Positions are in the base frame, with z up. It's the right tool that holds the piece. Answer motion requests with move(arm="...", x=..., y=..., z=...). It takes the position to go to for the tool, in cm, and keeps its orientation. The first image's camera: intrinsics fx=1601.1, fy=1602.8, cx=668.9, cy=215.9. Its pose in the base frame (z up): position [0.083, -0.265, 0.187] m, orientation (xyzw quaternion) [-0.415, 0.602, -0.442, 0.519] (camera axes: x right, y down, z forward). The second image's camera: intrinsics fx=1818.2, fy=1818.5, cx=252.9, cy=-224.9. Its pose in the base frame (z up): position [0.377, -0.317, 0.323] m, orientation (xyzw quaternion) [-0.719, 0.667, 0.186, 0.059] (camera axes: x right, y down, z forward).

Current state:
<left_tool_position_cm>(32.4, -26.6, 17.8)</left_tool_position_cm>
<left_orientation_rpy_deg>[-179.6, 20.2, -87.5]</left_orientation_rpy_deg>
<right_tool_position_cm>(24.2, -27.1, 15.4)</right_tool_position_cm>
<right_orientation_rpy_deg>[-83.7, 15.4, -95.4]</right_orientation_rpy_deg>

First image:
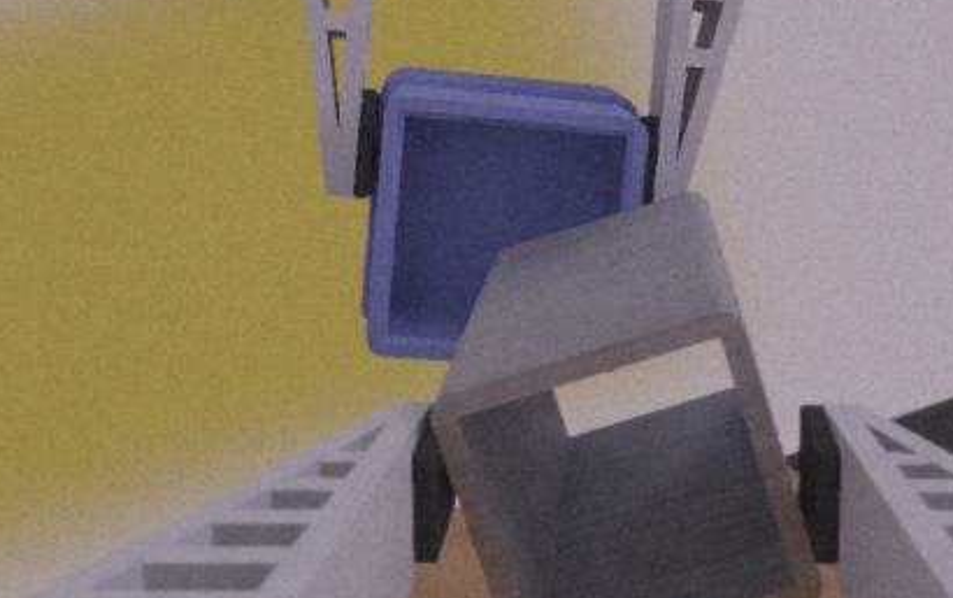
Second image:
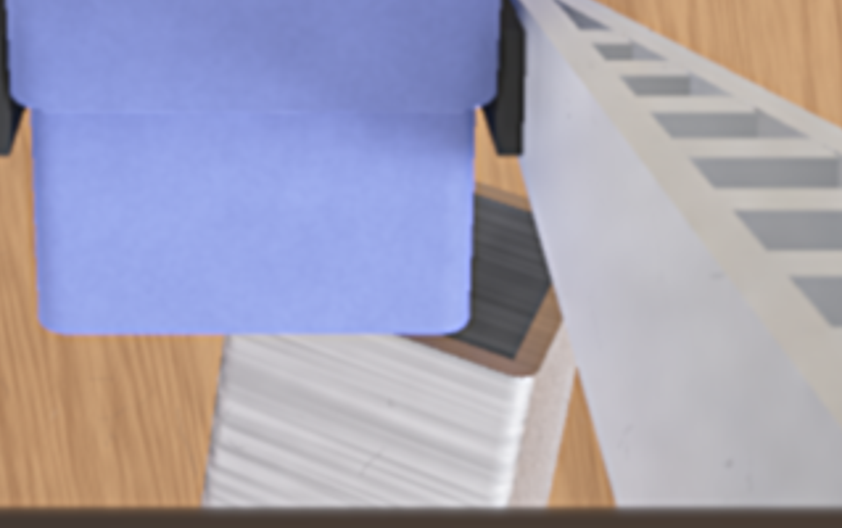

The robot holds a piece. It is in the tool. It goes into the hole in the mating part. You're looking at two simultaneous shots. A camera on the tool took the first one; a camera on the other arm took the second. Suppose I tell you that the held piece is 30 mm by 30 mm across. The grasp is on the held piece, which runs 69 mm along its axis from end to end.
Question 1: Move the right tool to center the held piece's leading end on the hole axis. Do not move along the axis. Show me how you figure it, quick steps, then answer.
Now at (24.2, -27.1, 15.4)
Move by (-0.2, 1.3, 1.4)
x: 24.2 - 0.2 = 24.0
y: -27.1 + 1.3 = -25.8
z: 15.4 + 1.4 = 16.8
Answer: move(arm="right", x=24.0, y=-25.8, z=16.8)

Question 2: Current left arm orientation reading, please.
[-179.6, 20.2, -87.5]
